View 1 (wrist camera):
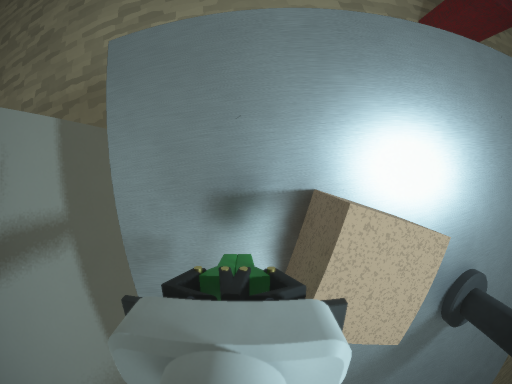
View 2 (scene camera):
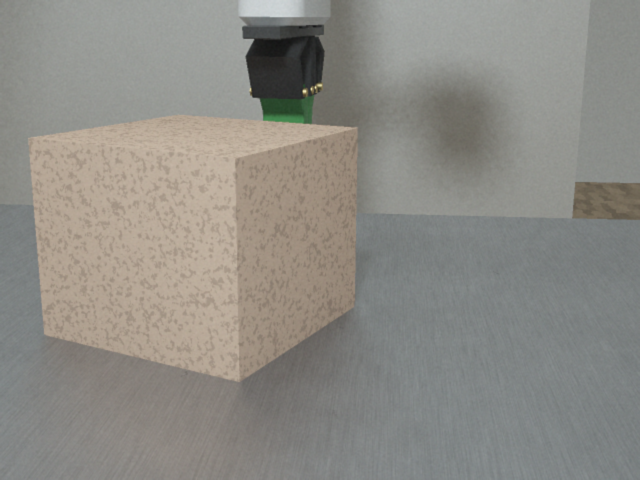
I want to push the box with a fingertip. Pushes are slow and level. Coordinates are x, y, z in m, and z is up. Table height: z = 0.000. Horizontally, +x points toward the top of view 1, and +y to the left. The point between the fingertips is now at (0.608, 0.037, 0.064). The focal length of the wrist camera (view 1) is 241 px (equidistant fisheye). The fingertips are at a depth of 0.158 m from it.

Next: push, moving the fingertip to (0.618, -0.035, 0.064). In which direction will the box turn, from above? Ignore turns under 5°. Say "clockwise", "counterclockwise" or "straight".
clockwise

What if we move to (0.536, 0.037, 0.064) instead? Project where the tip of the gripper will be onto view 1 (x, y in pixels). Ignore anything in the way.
(240, 346)

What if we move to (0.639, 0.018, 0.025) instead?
(262, 212)
